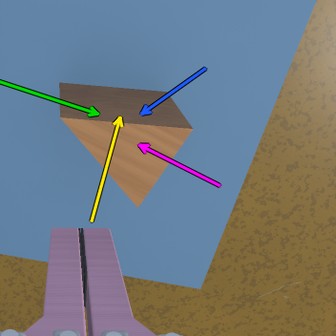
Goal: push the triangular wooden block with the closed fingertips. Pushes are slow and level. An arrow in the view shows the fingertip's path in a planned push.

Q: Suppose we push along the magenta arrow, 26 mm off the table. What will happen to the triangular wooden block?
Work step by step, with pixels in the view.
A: The push goes from [219, 185] to [139, 145].
In the view, it goes mostly left.
The center of mass is at [122, 130]. Projected to the push's height, it's at [125, 137].
The push's line passes through the center of mass.
Pushing left, through the center of mass, slides it with almost no turn.
Answer: It slides along with almost no turn.
